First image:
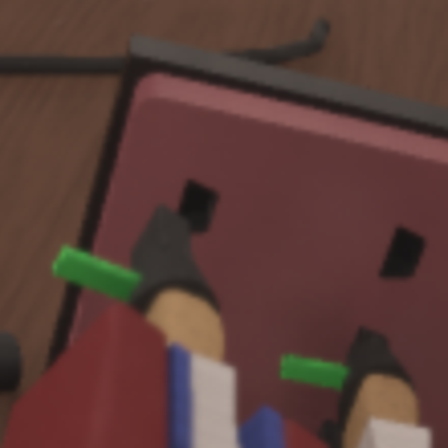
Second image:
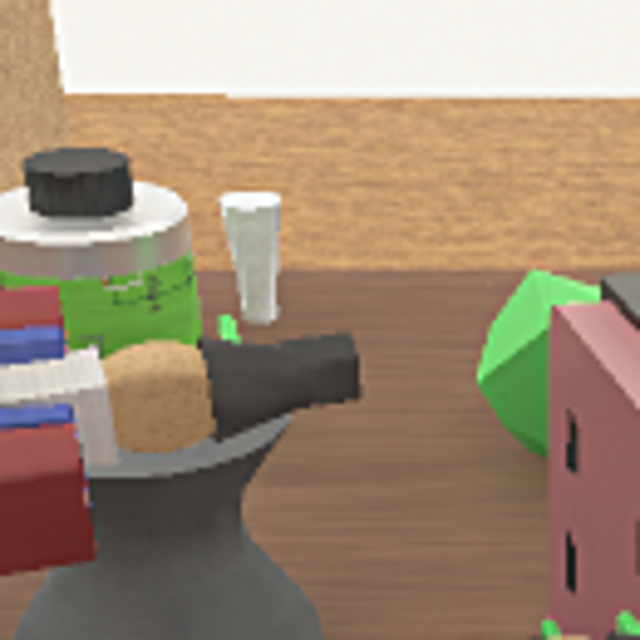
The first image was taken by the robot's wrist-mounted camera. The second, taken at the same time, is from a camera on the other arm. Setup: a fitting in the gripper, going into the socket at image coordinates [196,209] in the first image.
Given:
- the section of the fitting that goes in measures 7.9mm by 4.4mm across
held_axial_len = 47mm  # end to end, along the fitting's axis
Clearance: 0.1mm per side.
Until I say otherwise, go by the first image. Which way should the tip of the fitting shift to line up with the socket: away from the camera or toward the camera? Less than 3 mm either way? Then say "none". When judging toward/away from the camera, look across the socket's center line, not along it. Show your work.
The first image: tip at (161, 234), socket at (196, 209)
The second image: tip at (356, 369), socket at (572, 445)
Let g be the gap along the axis, d the offset away from the first image's camera, and s the offset to the right in the first image
s ≈ -4.2 mm
In the first image it looks 2.7 mm out along the axis: 0.49 g + 0.87 d + 0.02 s = 2.7
In the second image it looks 24.0 mm out along the axis: 0.97 g + 0.04 d - 0.25 s = 24.0
Solving: g = 24.1 mm, d = -10.4 mm
So: Away
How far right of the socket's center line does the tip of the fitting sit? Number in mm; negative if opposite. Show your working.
Tip at (161, 234), socket at (196, 209)
Gap along the axis ≈ 24.2 mm
Pushed straight in, it lands at (161, 136)
Its miss has a component of 33.9 px left
Scale that way ≈ 7.99 px/mm
Offset = 33.9 / 7.99 = 4.2 mm
So: -4.2
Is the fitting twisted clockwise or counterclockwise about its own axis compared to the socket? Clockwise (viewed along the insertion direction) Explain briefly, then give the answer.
Across its tip, its midline runs from (143, 227) to (178, 241)
Matched to the socket, that would run from (141, 231) to (180, 238)
So it's rolled about 13° clockwise
So: Clockwise
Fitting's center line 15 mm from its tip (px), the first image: (167, 315)
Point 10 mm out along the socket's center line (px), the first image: (197, 249)
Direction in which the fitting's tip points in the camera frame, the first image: [-0.07, -0.56, 0.82]
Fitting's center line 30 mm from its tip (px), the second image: (90, 408)
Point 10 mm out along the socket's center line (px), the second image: (490, 453)
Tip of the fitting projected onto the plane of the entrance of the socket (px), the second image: (558, 352)
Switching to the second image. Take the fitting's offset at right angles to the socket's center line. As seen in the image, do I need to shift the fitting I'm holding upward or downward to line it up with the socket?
downward
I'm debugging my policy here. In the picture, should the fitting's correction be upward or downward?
Downward
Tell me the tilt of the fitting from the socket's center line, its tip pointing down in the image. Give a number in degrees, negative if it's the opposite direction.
-3
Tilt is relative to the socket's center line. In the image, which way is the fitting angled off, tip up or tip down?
Tip up
